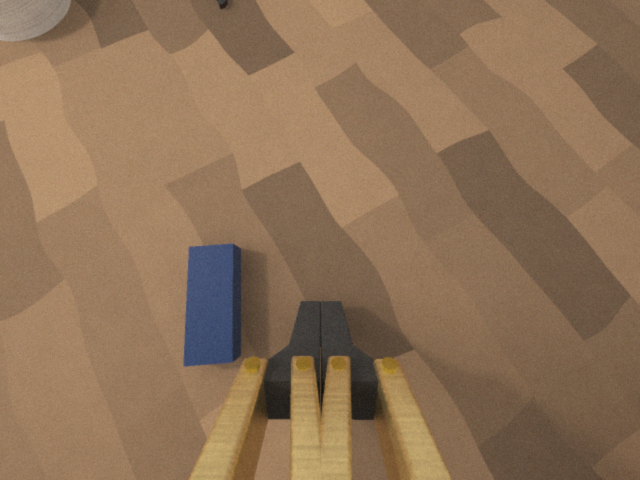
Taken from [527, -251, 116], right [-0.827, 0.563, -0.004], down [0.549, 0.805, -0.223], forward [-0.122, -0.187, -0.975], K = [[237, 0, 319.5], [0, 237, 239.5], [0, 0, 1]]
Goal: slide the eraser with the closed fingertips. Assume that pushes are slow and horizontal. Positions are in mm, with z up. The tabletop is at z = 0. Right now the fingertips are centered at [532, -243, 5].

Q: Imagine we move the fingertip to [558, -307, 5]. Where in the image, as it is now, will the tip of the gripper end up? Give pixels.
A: [203, 234]

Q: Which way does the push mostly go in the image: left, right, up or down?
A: left

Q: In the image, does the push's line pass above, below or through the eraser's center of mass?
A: Above it

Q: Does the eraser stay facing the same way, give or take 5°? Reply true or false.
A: false
